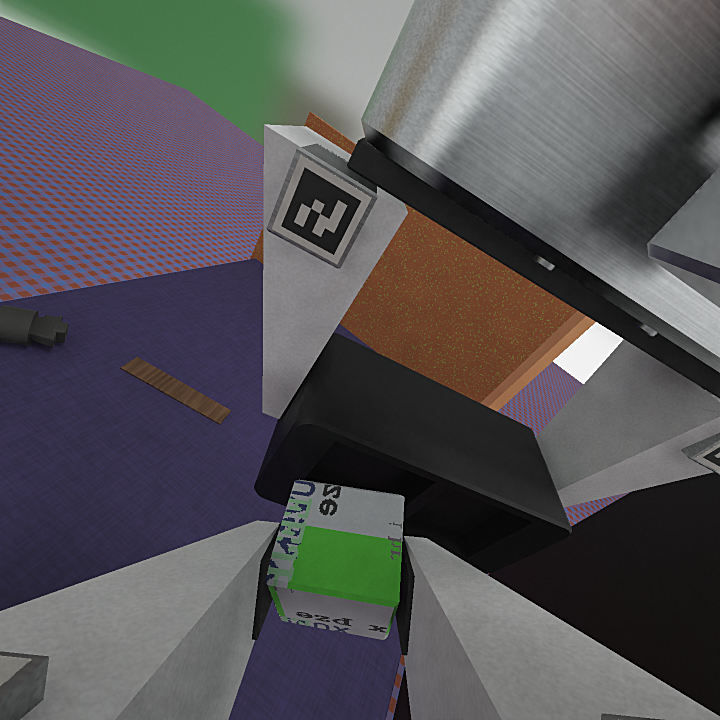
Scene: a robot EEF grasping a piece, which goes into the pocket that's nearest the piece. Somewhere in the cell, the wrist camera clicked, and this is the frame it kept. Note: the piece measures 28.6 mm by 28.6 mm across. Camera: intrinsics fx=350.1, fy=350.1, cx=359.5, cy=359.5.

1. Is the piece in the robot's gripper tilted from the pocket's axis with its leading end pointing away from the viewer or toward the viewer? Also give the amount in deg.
toward, 2 degrees

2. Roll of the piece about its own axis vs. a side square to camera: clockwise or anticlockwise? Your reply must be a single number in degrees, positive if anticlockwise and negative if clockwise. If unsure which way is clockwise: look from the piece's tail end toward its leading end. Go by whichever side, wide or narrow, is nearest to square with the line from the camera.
+4

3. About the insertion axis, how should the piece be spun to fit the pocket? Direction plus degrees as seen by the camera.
CW 26°

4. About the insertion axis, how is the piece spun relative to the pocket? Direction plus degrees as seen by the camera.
CCW 26°

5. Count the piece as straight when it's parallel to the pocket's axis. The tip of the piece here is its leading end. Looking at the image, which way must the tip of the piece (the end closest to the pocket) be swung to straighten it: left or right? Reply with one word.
left

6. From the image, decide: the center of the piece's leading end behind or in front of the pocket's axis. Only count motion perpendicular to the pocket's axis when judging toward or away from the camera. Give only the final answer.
in front

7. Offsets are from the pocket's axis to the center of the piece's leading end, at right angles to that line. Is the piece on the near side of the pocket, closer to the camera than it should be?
Yes

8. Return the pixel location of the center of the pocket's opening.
(359, 489)

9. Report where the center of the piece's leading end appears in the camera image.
(348, 512)

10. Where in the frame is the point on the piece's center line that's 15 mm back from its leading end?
(338, 569)

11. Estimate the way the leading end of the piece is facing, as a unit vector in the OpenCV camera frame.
[0.14, -0.63, 0.76]

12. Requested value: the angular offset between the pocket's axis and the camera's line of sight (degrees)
58 degrees

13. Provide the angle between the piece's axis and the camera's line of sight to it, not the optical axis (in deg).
64 degrees

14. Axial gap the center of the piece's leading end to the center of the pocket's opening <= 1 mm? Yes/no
no

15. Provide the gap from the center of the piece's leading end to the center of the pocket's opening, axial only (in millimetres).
8.9 mm

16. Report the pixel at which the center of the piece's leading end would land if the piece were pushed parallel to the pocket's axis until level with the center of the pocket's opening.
(351, 484)
